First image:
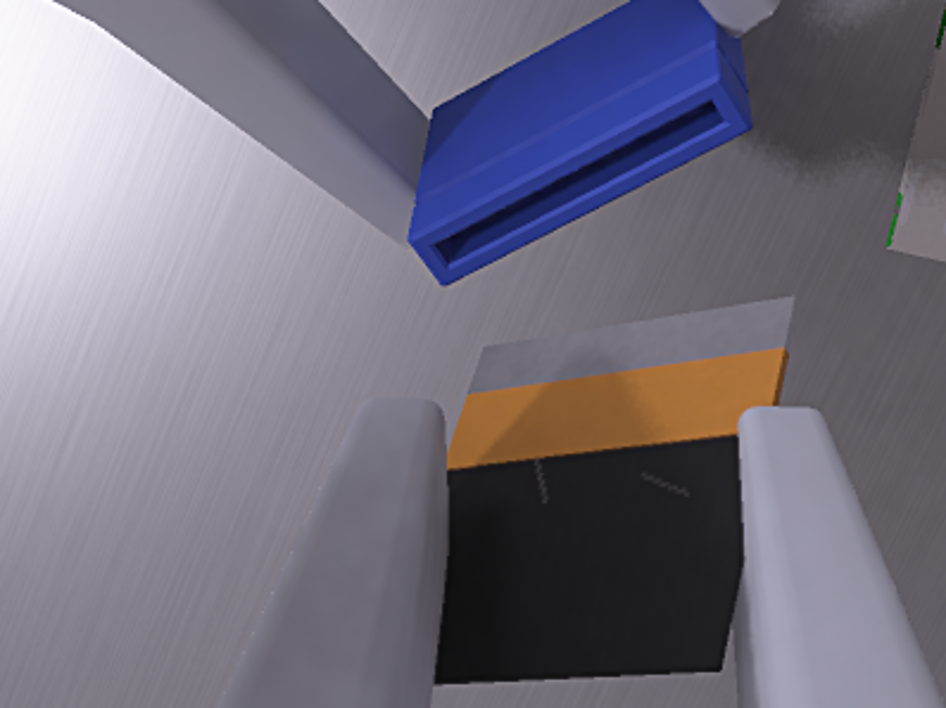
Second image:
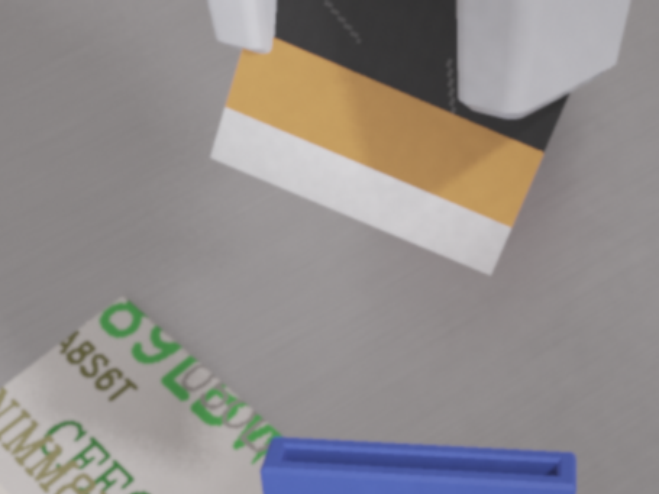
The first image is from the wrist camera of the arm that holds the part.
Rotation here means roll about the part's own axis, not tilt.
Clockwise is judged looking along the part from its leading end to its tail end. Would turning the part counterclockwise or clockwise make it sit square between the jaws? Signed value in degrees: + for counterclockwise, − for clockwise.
30.1
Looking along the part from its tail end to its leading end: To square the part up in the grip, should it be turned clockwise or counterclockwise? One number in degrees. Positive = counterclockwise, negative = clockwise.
-30.1
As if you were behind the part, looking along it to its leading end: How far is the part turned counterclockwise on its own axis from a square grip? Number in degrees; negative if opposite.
30.1
